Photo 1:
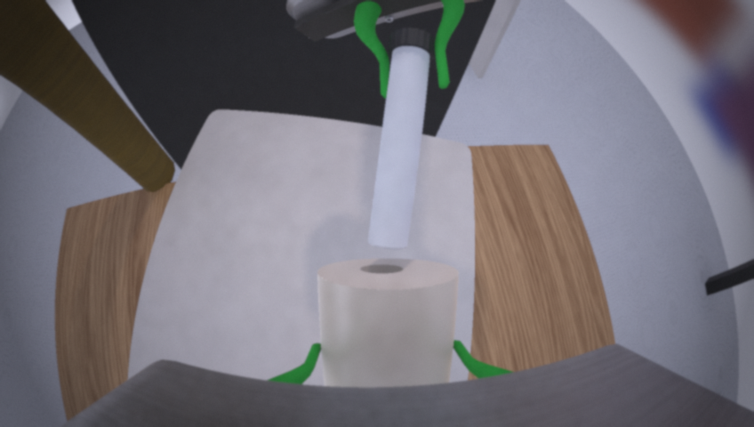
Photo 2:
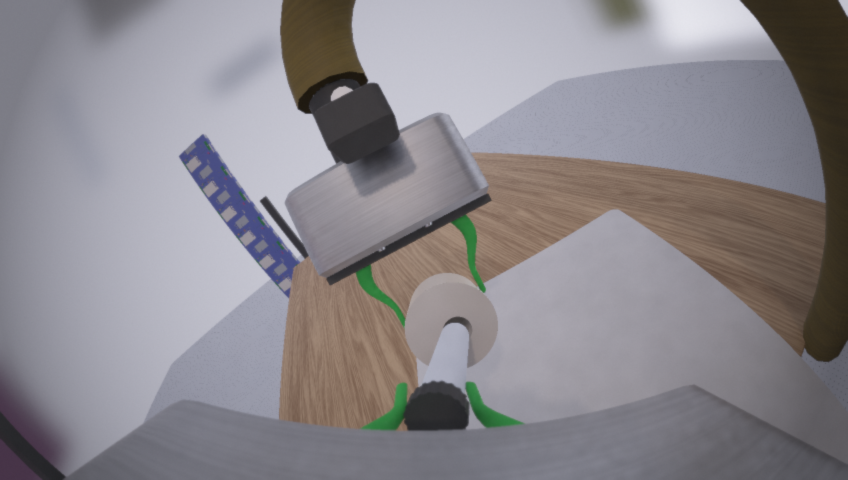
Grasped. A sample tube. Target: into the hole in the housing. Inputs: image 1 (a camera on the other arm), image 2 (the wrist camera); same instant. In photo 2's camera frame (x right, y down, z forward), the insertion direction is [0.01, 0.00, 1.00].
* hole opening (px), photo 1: (381, 268)
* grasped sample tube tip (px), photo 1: (387, 245)
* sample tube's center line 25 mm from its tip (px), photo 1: (395, 185)
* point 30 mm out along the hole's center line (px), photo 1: (382, 197)
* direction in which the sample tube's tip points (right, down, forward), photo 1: [-0.13, 0.99, 0.08]
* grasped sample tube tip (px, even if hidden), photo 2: (455, 335)
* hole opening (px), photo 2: (457, 330)
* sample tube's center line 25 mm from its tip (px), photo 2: (451, 350)
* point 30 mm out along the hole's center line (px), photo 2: (462, 347)
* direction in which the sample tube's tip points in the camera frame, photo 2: [0.16, 0.01, 0.99]
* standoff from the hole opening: 10.0 mm
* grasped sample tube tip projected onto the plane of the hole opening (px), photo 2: (453, 330)
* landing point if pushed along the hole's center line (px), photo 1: (387, 269)
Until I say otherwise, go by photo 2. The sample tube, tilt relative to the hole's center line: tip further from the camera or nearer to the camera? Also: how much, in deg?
3° further
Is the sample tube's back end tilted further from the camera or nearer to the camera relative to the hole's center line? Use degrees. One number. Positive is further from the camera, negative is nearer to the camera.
-3
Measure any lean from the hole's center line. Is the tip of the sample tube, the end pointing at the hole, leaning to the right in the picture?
Yes
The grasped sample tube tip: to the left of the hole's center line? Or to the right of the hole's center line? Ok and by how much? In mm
2.3 mm left
